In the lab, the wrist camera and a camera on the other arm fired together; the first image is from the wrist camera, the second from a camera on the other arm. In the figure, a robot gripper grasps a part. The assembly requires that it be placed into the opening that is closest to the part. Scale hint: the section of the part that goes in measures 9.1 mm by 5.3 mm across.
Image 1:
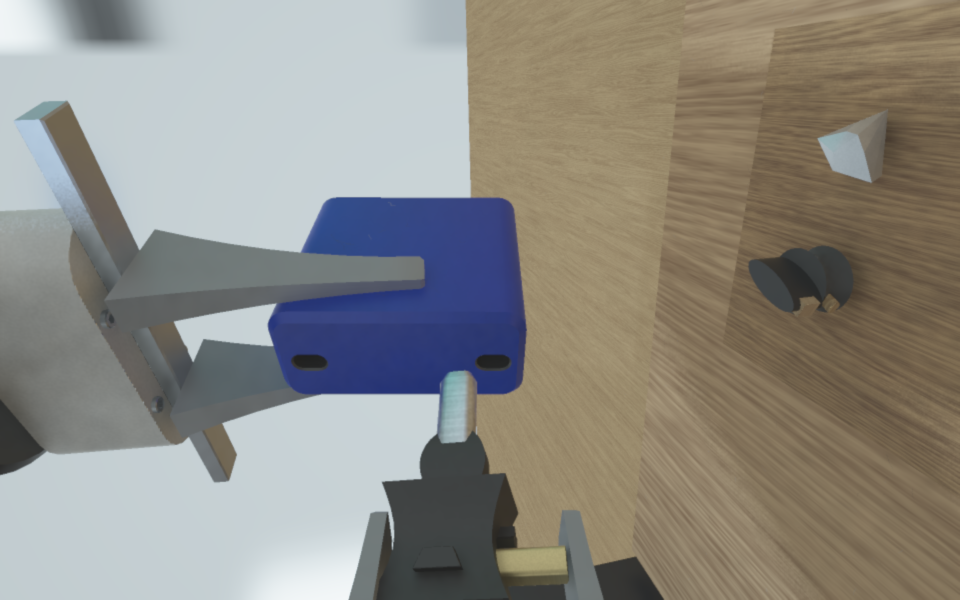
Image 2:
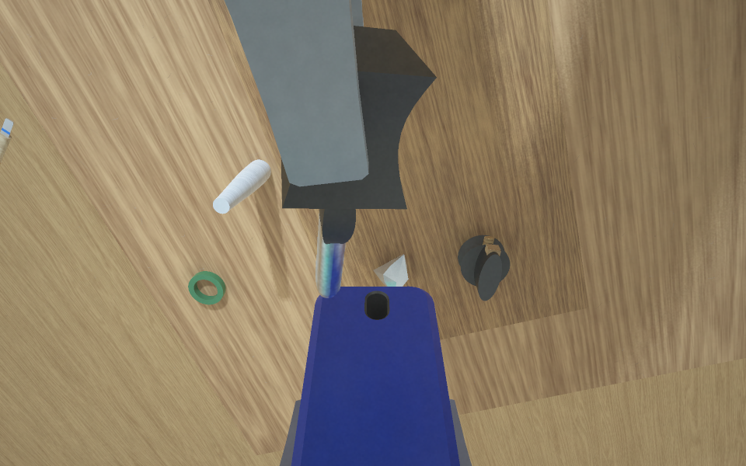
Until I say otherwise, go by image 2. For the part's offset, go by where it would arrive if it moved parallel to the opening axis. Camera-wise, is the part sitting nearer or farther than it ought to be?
nearer

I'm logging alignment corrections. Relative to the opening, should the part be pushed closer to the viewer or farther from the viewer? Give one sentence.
It should be pushed farther from the viewer.

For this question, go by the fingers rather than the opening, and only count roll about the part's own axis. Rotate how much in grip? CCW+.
-10°

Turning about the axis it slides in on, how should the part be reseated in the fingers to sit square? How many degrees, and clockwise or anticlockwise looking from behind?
10 degrees clockwise

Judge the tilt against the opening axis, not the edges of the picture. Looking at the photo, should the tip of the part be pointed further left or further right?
It should be pointed further right.

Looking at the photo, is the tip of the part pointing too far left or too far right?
It's pointing too far left.

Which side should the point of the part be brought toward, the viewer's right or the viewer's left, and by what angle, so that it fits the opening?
The viewer's right, 8°

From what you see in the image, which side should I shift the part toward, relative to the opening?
The right

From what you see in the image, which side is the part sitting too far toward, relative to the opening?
The left

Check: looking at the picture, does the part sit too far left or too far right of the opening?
Too far left

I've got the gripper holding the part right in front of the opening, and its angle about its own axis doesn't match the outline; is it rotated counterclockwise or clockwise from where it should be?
It's rotated 10° counterclockwise from where it should be.

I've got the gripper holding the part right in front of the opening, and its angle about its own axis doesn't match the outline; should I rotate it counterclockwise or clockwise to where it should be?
Rotate it 10° clockwise.

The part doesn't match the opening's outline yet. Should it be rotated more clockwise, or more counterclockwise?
It should be rotated more clockwise.
